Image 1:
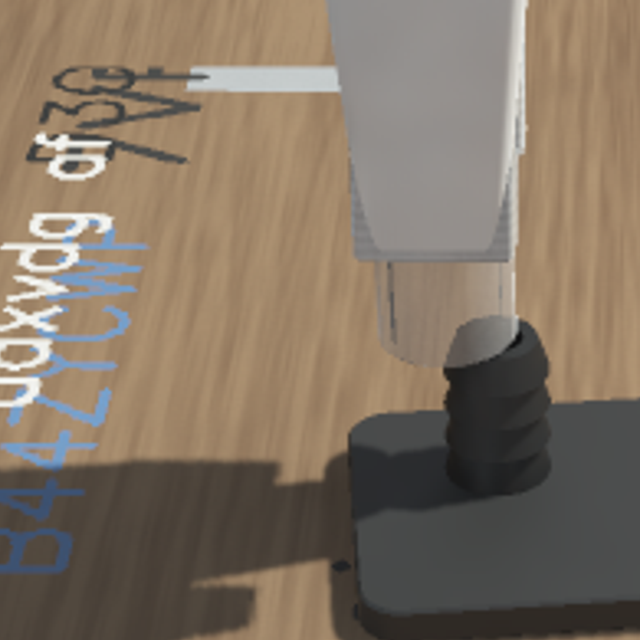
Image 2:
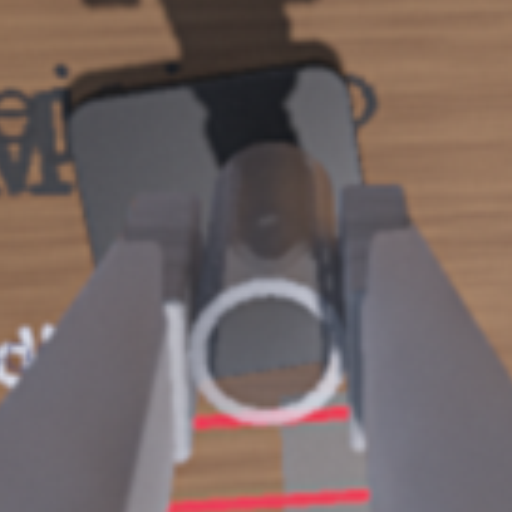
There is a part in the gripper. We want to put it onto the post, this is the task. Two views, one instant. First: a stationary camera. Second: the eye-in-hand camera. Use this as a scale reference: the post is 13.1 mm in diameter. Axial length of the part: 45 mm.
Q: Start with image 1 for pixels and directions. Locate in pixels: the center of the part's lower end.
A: [447, 332]

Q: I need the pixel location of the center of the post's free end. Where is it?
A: [496, 337]

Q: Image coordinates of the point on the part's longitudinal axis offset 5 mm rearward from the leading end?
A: [445, 297]

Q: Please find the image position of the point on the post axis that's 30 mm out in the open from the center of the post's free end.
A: [492, 118]

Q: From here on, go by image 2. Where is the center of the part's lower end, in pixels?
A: [273, 199]

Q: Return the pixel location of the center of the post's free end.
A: [271, 238]

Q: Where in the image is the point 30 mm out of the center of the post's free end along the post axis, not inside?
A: [267, 342]

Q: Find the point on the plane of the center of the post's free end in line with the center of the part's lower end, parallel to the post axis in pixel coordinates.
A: [273, 198]

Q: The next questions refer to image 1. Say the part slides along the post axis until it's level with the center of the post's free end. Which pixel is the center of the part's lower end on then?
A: [447, 334]

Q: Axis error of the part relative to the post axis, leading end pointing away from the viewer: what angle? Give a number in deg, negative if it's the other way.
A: 0

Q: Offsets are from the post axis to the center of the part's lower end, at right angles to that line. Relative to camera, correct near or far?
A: Near

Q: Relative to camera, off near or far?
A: Far
